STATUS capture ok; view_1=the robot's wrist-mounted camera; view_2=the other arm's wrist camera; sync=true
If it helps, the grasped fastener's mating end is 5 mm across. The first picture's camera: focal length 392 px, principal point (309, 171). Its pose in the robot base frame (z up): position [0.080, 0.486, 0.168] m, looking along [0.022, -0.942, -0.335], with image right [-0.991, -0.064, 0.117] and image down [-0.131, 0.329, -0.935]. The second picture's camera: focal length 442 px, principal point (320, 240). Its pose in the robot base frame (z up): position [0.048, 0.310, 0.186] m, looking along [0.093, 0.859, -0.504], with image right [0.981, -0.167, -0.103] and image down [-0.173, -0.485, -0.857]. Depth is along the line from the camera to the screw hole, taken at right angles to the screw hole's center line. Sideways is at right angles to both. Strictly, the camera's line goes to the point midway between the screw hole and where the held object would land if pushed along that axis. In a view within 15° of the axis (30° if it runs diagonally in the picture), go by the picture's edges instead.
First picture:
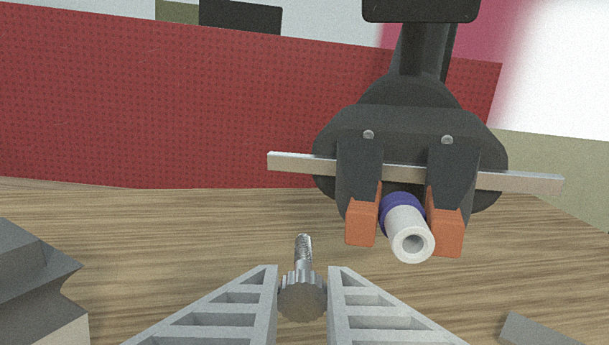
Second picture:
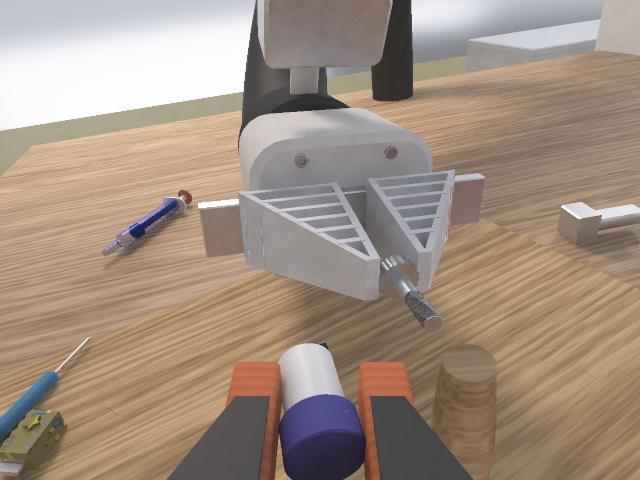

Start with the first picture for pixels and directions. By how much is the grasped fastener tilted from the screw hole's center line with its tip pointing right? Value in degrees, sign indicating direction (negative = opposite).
-1
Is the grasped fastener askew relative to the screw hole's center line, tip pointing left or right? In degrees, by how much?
1 deg left
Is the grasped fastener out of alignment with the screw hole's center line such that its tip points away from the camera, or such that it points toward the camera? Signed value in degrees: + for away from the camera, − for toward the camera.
-4
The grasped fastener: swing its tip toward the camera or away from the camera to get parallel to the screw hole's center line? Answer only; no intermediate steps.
away
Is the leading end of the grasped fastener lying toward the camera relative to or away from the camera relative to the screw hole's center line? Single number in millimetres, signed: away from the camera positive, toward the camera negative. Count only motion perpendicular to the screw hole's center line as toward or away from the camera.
-10
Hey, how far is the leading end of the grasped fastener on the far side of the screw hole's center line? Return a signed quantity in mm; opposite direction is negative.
-10
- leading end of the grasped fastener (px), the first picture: (303, 240)
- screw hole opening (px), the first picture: (413, 246)
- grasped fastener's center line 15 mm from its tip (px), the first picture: (302, 273)
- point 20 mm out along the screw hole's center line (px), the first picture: (431, 287)
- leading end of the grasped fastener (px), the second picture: (433, 324)
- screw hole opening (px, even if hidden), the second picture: (304, 363)
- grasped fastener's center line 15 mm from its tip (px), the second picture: (408, 292)
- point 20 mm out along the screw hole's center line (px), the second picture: (291, 308)
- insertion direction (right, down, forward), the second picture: [0.20, 0.48, -0.85]
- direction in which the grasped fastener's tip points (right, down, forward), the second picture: [0.23, 0.42, -0.88]
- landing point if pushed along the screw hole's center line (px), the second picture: (439, 334)
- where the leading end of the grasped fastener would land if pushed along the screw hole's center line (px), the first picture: (304, 234)
